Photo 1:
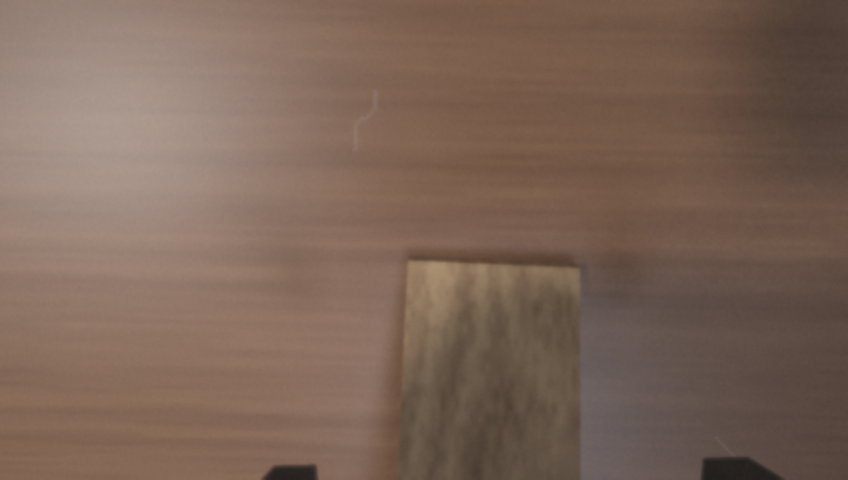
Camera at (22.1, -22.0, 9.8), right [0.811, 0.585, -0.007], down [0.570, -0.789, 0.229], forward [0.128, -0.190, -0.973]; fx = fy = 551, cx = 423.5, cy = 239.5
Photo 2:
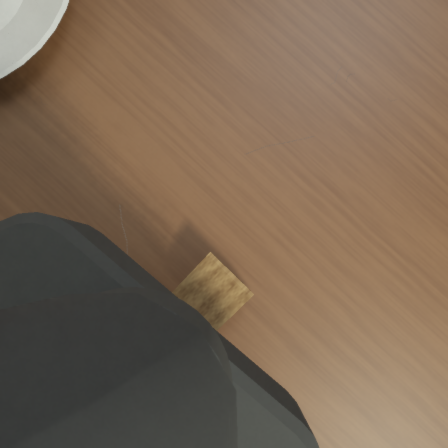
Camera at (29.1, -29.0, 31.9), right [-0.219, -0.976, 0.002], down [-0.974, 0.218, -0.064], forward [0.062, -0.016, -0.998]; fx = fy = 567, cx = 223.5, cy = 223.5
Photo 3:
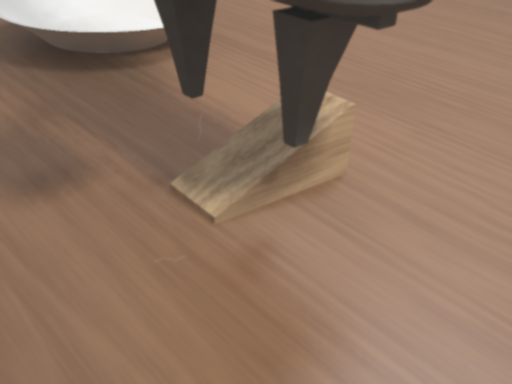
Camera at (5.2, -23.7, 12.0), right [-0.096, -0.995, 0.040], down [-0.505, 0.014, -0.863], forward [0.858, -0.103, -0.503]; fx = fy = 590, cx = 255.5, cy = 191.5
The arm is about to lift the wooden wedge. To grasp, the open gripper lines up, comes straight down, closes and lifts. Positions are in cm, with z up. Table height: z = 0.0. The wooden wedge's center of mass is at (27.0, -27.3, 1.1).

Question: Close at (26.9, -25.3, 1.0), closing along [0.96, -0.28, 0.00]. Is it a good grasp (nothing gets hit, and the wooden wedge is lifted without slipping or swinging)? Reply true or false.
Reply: false
